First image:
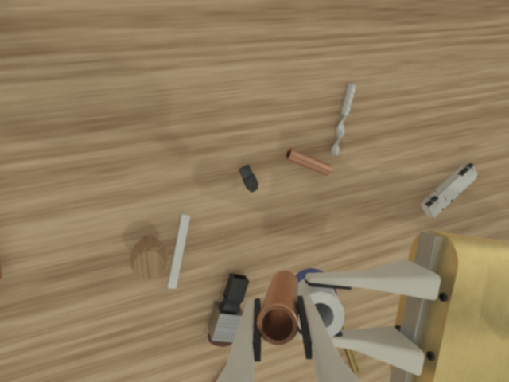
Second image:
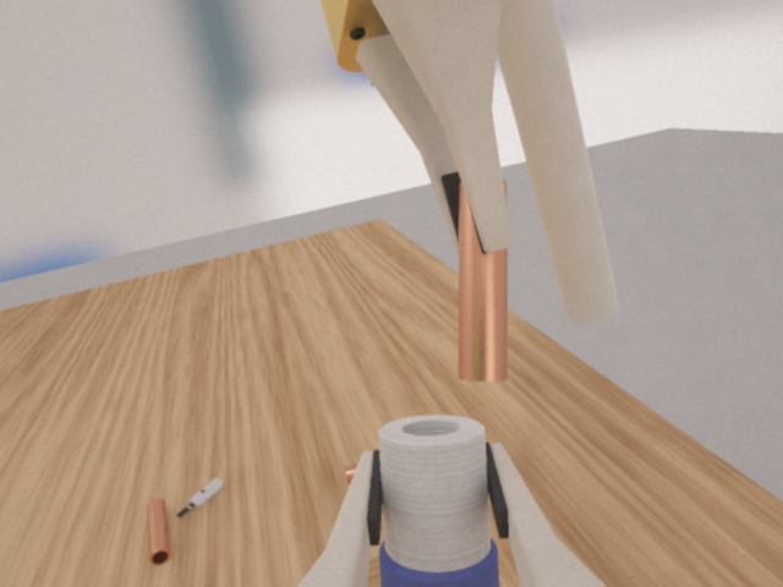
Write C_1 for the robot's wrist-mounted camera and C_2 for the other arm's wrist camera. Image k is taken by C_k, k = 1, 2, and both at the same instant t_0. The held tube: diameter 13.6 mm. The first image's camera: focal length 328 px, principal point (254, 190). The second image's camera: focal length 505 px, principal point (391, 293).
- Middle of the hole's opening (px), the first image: (320, 316)
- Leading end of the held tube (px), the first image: (284, 284)
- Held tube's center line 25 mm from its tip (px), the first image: (282, 298)
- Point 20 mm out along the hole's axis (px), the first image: (326, 334)
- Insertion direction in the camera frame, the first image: [0.06, -0.04, 1.00]
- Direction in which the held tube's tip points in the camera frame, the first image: [0.13, 0.04, 0.99]
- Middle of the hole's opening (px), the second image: (431, 427)
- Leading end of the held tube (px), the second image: (482, 379)
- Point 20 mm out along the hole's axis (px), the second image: (426, 343)
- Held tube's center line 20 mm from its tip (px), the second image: (482, 307)
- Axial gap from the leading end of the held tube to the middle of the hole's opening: 7.1 mm
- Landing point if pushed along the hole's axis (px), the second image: (484, 404)
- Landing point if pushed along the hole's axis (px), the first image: (284, 279)
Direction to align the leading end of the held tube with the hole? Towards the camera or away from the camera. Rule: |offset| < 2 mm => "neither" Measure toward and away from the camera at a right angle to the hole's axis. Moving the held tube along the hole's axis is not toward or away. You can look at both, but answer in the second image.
Towards
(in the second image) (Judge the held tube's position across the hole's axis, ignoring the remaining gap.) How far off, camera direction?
22.3 mm too far from the camera.
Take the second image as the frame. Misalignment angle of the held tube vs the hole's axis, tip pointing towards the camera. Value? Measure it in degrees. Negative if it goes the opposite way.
+5
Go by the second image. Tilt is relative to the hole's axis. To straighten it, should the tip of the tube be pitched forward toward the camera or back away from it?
The tip should be pitched back away from the camera.
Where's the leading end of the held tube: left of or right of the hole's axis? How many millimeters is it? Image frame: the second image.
13.9 mm right
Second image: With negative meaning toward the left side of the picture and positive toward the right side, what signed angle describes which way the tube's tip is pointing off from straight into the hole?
-3°
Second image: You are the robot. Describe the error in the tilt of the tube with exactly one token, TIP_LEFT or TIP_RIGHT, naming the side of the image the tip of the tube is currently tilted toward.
TIP_LEFT
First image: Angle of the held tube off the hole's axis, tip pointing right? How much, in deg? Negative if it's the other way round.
+3
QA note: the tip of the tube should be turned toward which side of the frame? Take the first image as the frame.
Left
